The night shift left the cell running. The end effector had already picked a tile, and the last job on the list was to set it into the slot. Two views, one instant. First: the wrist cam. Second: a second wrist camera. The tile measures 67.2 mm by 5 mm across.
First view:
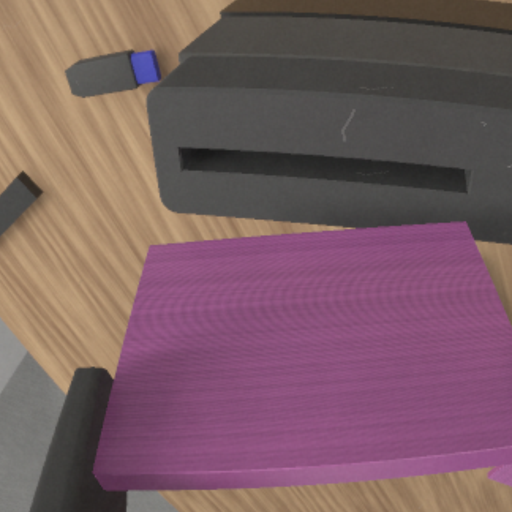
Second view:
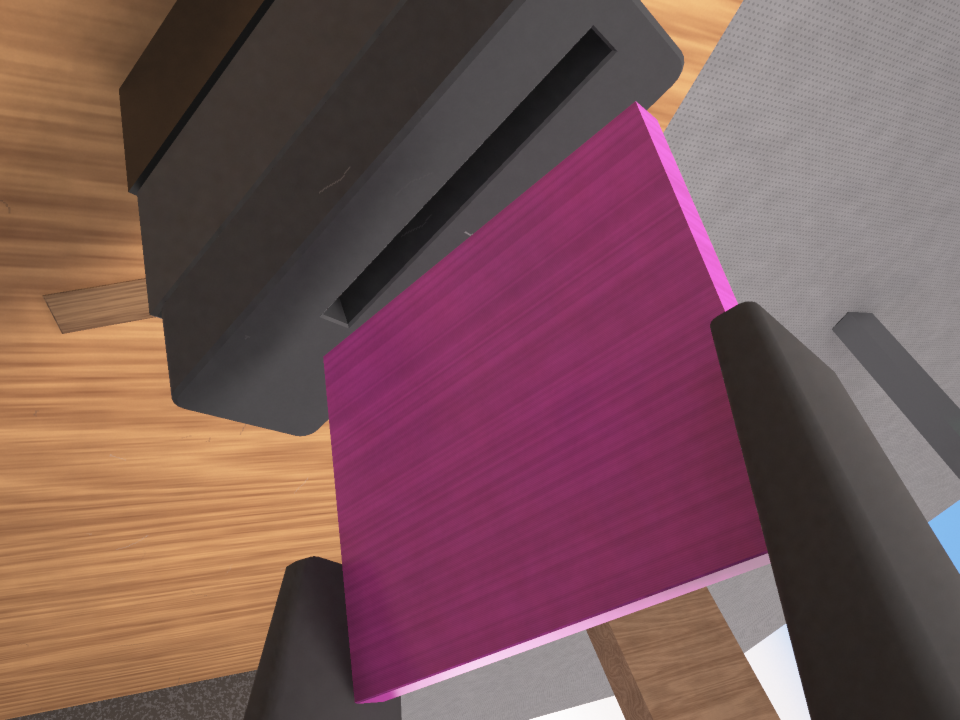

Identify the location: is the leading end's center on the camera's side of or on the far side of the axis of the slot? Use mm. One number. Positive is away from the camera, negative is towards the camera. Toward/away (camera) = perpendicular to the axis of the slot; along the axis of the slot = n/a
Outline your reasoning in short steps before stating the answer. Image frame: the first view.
The first view: leading end at [308, 241], slot at [321, 168]
The second view: leading end at [465, 254], slot at [455, 195]
Let g be the gap along the axis, d the offset away from the first view's camera, and s the offset to the right in the first view
s ≈ 1.6 mm
In the first view it looks 15.4 mm out along the axis: 0.48 g + 0.87 d - 0.01 s = 15.4
In the second view it looks 8.4 mm out along the axis: 0.67 g - 0.73 d + 0.13 s = 8.4
Solving: g = 19.7 mm, d = 6.9 mm
So: +6.9
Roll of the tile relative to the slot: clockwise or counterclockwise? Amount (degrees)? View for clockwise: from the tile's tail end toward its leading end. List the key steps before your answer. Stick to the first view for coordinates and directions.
Across its leading end, its midline runs from [152, 254] to [464, 230]
Matched to the slot, that would run from [150, 246] to [463, 238]
So it's rolled about 4° counterclockwise
So: counterclockwise, 4 deg
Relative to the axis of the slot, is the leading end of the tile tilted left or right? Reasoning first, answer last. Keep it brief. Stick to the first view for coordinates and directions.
Leading end at [308, 241]
50 mm back along its center line: [322, 440]
If it were straight, that would be at [253, 435]
The difference has a component of 67.5 px right
At about 6.77 px/mm, that's 67.5 / 6.77 = 10.0 mm
Its tail end leans asin(10.0 / 50) = 12° that way, so its leading end points left
So: left
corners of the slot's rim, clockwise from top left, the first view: [180, 148], [471, 171], [467, 194], [182, 170]
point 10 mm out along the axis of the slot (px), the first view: [315, 190]
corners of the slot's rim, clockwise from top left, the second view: [592, 29], [613, 52], [348, 326], [323, 316]
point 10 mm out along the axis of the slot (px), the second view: [474, 232]
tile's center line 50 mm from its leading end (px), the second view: [538, 583]
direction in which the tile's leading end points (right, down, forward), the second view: [-0.18, -0.85, 0.50]
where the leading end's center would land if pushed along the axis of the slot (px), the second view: [427, 177]
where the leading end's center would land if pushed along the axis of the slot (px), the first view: [321, 194]
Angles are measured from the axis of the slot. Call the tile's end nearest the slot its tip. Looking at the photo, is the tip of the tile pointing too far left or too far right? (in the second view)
It's pointing too far right.
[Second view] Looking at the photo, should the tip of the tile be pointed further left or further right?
It should be pointed further left.
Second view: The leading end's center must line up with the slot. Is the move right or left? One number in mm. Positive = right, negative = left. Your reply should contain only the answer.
+2.9
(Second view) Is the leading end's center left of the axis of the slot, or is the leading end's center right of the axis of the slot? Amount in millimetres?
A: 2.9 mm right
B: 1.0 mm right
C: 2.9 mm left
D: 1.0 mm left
C
